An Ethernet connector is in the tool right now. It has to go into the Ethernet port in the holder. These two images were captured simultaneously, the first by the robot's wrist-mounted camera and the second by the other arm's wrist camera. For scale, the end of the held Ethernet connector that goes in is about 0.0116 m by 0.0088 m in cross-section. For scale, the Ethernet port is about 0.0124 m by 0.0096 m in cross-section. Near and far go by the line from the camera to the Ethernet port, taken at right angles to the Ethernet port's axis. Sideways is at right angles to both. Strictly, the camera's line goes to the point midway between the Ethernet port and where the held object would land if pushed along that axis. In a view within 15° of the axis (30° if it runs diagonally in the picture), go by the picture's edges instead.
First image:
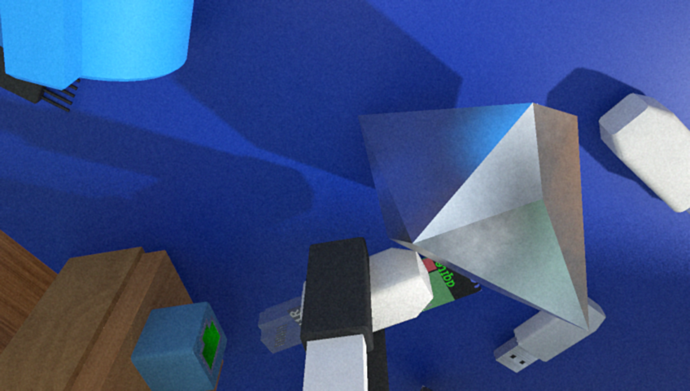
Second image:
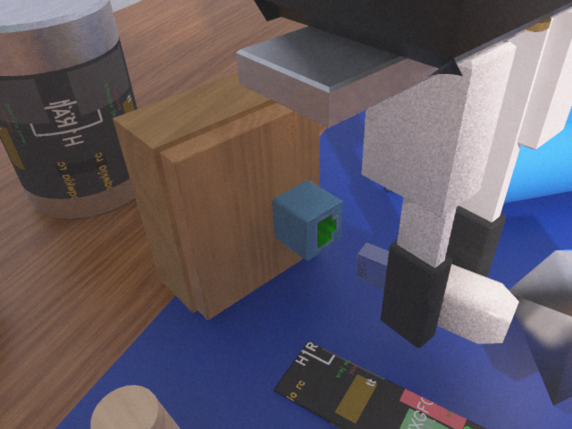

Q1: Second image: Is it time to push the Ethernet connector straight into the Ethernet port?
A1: Not yet. Tilt the Ethernet connector's back end 11.6 degrees toward the bottom of the picture and 10.3 degrees toward the viewer, pivoting on its tip. Move the Ethernet connector 1.3 mm toward the top of the picture and 1.7 mm toward the viewer. Then push it straight in.
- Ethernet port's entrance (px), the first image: (211, 344)
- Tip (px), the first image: (268, 331)
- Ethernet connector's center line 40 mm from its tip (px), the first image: (392, 285)
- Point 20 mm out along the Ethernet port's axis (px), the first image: (276, 335)
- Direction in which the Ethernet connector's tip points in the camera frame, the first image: [-0.89, 0.38, 0.25]
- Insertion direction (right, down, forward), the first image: [-0.98, 0.16, 0.12]
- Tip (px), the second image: (360, 260)
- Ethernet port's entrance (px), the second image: (324, 231)
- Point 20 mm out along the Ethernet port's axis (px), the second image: (366, 259)
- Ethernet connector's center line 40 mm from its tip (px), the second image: (479, 309)
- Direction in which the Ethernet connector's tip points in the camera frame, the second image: [-0.83, -0.33, 0.45]
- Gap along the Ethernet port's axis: 17.2 mm
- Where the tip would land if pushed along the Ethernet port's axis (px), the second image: (324, 236)
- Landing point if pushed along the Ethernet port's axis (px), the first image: (213, 338)
